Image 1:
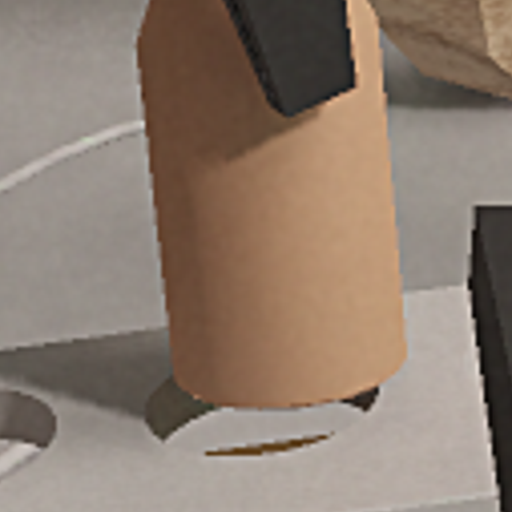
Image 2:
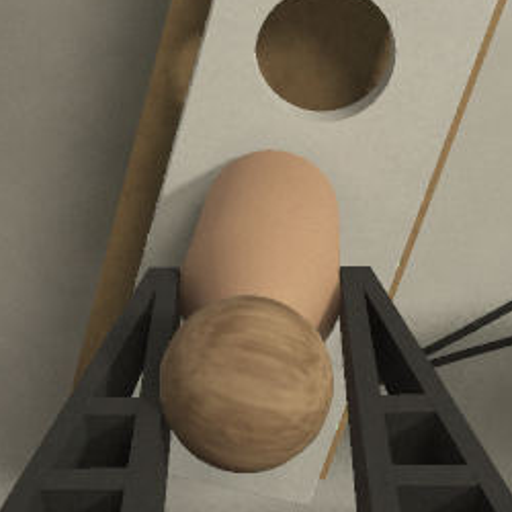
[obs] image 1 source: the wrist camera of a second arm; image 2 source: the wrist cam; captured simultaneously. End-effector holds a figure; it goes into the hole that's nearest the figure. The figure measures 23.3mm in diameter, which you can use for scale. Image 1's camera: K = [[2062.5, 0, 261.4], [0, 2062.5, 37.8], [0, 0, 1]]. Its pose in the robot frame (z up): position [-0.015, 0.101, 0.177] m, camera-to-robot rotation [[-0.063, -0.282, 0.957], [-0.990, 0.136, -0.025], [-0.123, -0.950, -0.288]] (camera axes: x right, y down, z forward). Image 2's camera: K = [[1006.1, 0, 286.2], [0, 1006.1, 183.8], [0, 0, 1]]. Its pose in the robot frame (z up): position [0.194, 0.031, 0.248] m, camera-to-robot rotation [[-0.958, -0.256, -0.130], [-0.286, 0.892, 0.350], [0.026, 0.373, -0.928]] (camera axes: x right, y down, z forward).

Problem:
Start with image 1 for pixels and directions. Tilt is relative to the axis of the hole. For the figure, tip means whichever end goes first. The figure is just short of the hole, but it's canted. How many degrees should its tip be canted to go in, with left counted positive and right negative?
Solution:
-2°

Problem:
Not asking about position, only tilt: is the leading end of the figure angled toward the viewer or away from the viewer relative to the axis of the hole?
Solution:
toward

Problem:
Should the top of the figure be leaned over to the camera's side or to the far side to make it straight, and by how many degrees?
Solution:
To the camera's side, 4 degrees.

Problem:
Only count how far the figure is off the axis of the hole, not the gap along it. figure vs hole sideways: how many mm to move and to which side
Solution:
3.3 mm, left

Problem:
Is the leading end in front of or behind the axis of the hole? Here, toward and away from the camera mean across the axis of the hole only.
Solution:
behind

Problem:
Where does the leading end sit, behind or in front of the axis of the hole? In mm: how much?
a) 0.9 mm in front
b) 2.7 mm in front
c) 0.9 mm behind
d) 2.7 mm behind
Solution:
c

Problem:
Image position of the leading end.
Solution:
(290, 365)

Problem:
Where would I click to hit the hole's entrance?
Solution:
(261, 397)

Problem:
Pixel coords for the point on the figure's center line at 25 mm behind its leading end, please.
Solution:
(265, 122)

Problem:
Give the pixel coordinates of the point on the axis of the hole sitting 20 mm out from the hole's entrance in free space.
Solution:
(236, 210)

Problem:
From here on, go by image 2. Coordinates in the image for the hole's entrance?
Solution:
(271, 224)

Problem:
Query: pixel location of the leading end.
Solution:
(271, 212)

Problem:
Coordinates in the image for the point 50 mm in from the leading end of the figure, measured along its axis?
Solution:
(251, 351)

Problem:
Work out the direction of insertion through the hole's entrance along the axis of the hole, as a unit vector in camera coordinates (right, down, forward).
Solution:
[-0.03, -0.37, 0.93]

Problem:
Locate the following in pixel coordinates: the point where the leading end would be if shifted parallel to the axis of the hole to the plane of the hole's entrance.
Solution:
(271, 207)

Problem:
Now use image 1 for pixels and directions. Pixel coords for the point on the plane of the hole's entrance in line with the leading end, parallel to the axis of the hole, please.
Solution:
(293, 388)

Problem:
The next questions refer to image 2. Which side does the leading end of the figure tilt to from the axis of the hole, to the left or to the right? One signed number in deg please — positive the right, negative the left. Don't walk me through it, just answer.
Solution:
4
